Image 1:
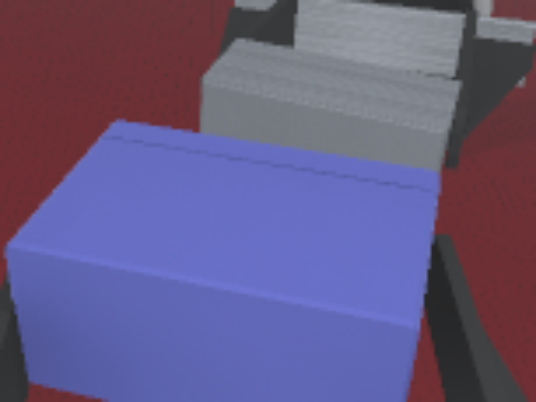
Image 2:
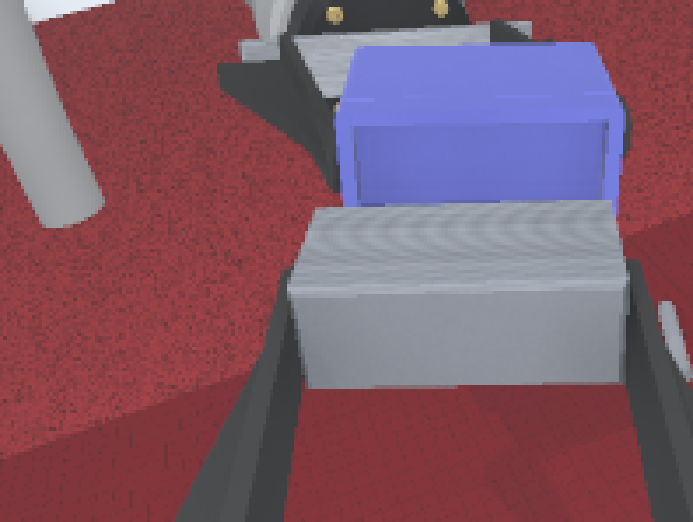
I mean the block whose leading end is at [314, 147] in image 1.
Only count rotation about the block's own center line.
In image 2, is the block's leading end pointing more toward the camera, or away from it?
away
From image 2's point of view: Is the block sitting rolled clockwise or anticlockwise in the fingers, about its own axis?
anticlockwise
